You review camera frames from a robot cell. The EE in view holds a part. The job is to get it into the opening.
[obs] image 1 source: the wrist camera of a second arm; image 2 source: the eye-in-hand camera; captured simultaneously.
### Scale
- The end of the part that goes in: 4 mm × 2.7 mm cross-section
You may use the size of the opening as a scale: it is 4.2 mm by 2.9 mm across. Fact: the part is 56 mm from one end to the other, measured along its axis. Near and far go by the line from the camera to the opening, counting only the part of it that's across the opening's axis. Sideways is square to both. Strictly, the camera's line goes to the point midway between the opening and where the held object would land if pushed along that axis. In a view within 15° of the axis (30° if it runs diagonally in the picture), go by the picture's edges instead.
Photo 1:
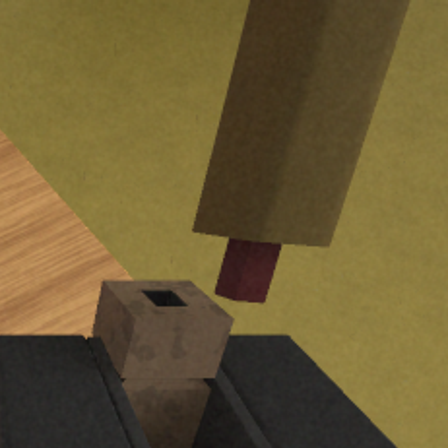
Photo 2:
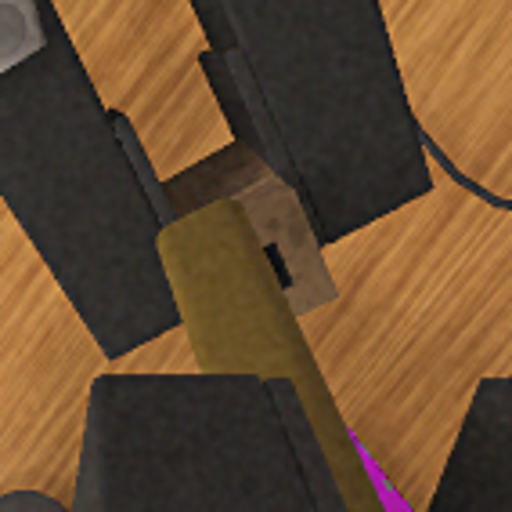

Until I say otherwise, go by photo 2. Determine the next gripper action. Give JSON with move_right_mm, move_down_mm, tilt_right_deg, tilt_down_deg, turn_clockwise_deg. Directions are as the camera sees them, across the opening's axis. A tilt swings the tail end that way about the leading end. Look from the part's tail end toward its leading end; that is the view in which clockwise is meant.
{"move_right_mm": 6.6, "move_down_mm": 3.6, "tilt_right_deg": -3, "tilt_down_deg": -13, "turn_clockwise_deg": -1}
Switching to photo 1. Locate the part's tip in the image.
(238, 298)
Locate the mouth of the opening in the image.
(164, 298)
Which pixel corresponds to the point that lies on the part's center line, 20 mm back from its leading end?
(311, 42)
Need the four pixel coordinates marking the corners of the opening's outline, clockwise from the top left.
(142, 290), (170, 290), (187, 306), (157, 306)
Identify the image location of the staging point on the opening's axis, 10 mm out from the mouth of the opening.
(192, 193)
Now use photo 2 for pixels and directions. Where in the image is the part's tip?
(205, 237)
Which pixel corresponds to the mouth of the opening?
(267, 272)
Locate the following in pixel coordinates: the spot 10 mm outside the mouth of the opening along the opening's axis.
(296, 308)
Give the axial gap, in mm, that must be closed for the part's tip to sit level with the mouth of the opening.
2 mm
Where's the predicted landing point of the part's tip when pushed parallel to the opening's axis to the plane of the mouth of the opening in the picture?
(199, 230)
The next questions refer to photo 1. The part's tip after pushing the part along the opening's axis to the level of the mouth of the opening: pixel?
(229, 324)
